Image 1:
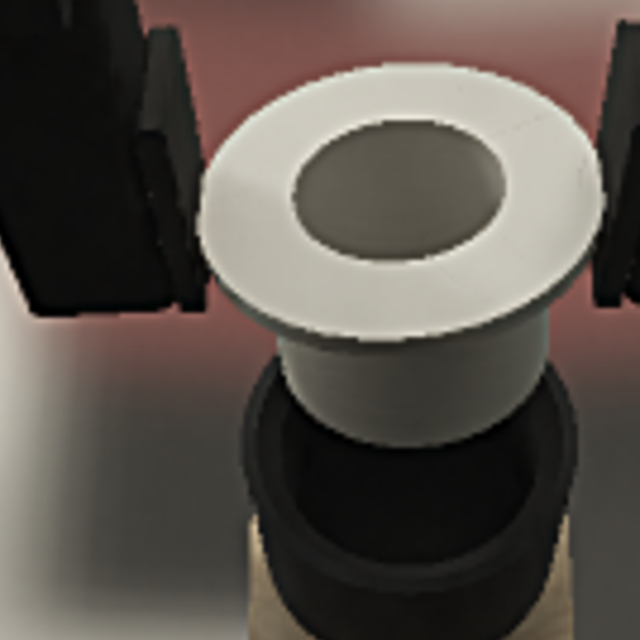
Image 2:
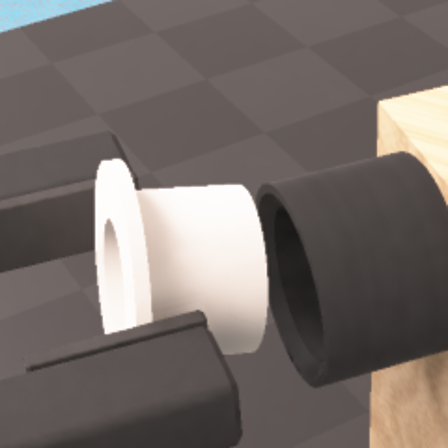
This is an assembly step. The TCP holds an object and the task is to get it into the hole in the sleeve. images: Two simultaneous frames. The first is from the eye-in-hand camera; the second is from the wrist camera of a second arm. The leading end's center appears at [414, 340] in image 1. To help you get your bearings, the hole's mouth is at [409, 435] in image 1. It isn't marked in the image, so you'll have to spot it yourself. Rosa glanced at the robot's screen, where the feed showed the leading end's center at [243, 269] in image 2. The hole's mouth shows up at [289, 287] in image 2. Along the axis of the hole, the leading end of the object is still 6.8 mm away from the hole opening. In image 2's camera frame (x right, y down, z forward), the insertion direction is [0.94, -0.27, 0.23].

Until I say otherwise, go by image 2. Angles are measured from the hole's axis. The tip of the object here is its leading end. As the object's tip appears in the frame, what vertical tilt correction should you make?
Tip tilted up
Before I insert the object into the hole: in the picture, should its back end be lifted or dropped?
Dropped
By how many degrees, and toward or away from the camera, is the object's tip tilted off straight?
3 degrees, away from the camera.
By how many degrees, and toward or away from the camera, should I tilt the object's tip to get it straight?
3 degrees, toward the camera.
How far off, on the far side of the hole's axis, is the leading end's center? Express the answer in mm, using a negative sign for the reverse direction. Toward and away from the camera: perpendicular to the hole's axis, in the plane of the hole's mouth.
-4
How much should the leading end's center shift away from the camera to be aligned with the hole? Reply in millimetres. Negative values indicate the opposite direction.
4
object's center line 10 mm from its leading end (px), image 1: [406, 259]
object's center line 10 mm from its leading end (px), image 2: [173, 274]
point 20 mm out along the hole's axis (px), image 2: [155, 322]
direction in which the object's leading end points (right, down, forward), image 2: [0.95, -0.11, 0.29]
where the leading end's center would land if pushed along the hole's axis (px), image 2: [289, 257]
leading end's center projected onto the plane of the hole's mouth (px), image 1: [414, 379]
